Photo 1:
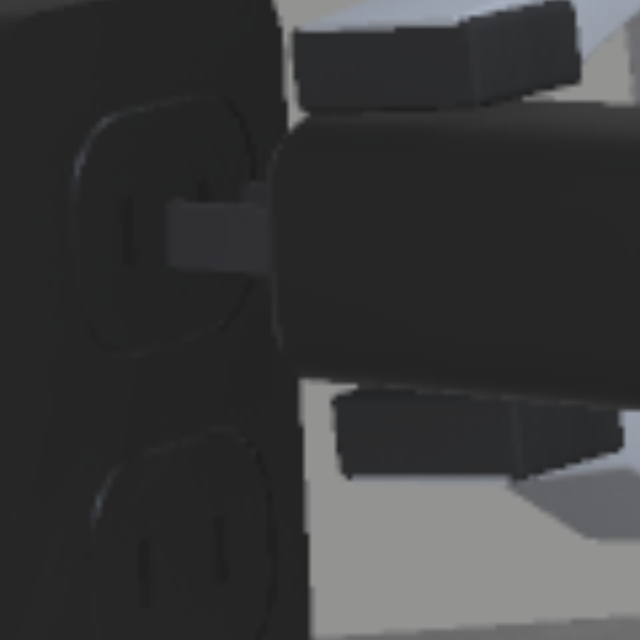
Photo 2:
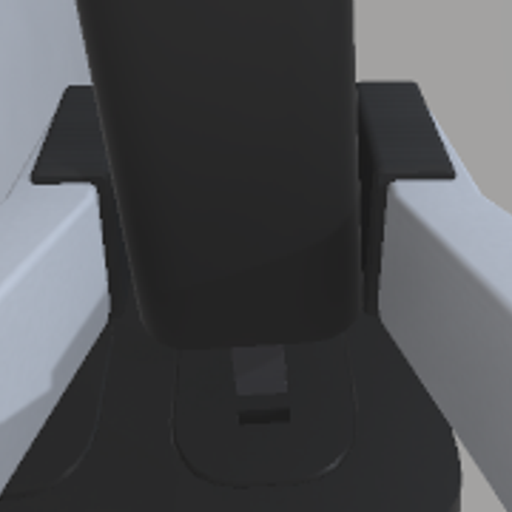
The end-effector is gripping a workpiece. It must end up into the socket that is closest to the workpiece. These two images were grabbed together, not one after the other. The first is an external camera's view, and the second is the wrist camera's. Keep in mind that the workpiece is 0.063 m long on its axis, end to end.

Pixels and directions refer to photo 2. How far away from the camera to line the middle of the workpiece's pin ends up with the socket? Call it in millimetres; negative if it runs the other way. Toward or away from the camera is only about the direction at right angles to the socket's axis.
0.0

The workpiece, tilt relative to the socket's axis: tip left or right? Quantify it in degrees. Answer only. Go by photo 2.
0°
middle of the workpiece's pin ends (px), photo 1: [207, 224]
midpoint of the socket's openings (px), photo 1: [166, 223]
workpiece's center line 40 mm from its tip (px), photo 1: [566, 250]
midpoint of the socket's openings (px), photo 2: [262, 373]
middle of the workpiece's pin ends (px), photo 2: [260, 348]
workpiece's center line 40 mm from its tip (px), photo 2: [232, 95]
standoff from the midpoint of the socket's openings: 4.9 mm
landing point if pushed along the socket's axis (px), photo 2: [263, 373]
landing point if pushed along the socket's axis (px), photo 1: [166, 221]
